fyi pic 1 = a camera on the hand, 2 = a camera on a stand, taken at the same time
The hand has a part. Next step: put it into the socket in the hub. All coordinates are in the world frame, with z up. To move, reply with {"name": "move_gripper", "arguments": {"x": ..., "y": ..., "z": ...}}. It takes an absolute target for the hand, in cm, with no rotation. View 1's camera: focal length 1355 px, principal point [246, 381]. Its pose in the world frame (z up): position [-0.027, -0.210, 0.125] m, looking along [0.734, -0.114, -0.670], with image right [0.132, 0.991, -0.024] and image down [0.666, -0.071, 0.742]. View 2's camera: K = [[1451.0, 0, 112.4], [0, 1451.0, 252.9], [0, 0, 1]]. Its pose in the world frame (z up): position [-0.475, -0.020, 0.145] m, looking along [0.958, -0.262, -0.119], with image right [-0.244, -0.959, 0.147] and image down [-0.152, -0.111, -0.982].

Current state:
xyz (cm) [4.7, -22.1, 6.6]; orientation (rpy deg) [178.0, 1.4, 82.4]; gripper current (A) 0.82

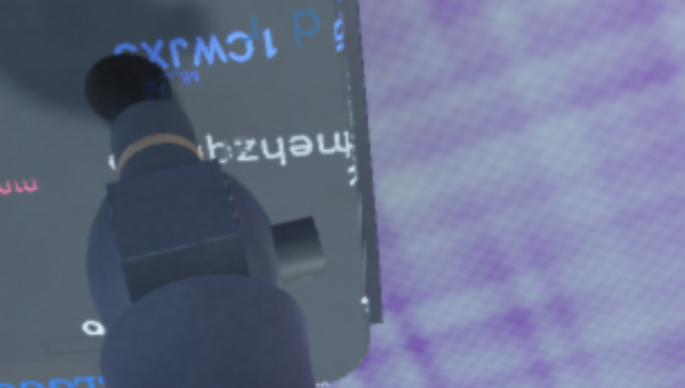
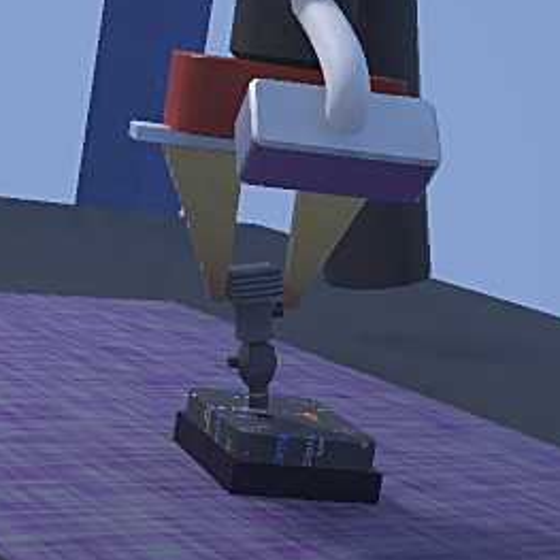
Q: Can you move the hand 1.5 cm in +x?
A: {"name": "move_gripper", "arguments": {"x": 6.2, "y": -22.1, "z": 6.6}}
